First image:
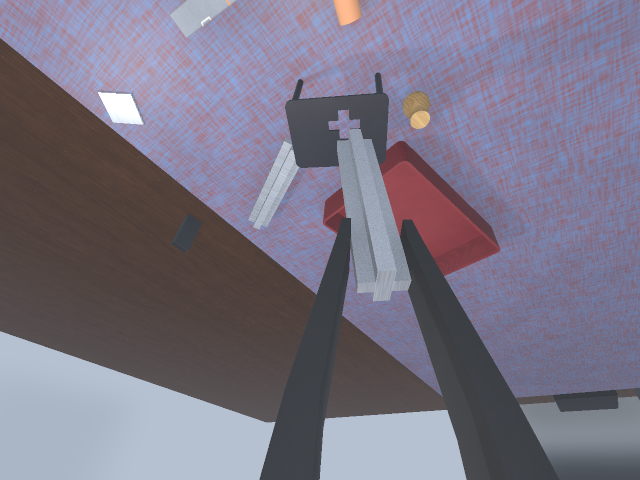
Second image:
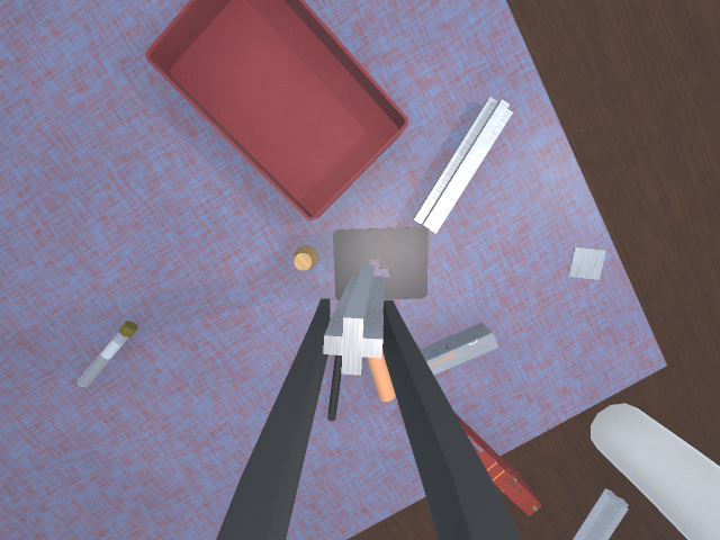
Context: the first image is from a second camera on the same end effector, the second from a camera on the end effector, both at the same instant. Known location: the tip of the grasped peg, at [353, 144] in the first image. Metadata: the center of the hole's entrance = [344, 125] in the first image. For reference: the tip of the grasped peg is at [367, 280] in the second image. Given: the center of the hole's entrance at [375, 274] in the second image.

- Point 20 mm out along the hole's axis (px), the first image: [343, 139]
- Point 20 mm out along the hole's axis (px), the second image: [377, 279]
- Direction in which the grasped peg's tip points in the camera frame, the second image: [0.07, -0.19, 0.98]
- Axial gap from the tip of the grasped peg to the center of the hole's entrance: 26 mm
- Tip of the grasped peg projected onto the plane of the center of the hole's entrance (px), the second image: [365, 273]
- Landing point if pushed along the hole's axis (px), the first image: [354, 125]

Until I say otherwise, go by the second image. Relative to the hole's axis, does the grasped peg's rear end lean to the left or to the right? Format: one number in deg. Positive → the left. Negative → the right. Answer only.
7

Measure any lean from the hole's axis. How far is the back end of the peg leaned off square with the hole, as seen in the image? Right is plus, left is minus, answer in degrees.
-7°

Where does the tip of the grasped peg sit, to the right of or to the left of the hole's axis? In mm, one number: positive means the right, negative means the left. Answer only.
-7

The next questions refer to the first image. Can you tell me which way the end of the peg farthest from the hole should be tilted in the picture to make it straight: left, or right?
Left
